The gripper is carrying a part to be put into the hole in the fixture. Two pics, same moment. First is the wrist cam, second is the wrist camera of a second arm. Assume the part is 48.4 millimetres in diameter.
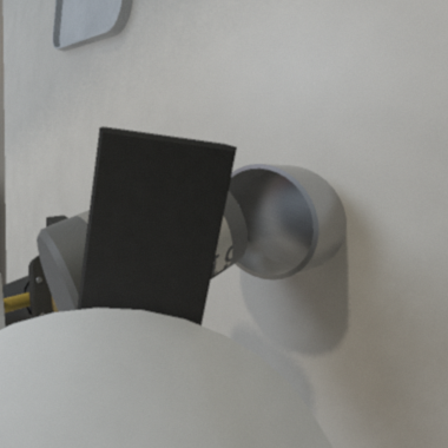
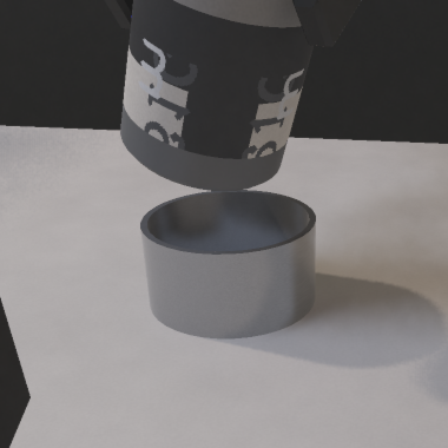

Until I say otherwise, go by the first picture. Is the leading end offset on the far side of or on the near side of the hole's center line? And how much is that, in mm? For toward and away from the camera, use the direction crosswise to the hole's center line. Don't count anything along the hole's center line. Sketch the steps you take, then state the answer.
The first picture: leading end at (208, 216), hole at (257, 220)
The second picture: leading end at (201, 149), hole at (228, 218)
Let g be the gap along the axis, d the offset away from the first picture's camera, and s the offset downward in the first picture
s ≈ -5.0 mm
In the first picture it looks 21.4 mm out along the axis: 0.55 g + 0.84 d + 0.02 s = 21.4
In the second picture it looks 20.8 mm out along the axis: 0.93 g - 0.35 d - 0.08 s = 20.8
Solving: g = 25.3 mm, d = 9.0 mm
Answer: far side, 9.0 mm
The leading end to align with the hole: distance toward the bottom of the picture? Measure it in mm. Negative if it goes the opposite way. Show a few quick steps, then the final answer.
Leading end at (208, 216), hole at (257, 220)
Gap along the axis ≈ 25.2 mm
Pushed straight in, it lands at (239, 212)
Its miss has a component of 9.7 px toward the top of the picture
Scale that way ≈ 1.96 px/mm
Offset = 9.7 / 1.96 = 4.9 mm
Answer: 4.9
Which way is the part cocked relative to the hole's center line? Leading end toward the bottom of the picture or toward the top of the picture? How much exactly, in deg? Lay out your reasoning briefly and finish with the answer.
Leading end at (208, 216)
50 mm back along its center line: (121, 260)
If it were straight, that would be at (122, 225)
The difference has a component of 36.2 px toward the bottom of the picture
At about 2.57 px/mm, that's 36.2 / 2.57 = 14.1 mm
Its back end leans asin(14.1 / 50) = 16° that way, so its leading end points toward the top of the picture
Answer: up, 16°
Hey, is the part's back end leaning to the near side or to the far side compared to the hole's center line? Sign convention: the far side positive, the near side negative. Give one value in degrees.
10
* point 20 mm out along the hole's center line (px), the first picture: (232, 223)
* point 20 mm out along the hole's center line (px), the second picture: (225, 158)
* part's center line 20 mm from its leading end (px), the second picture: (213, 86)
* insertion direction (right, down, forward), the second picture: [0.02, 0.85, 0.52]
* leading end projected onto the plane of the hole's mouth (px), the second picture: (207, 228)
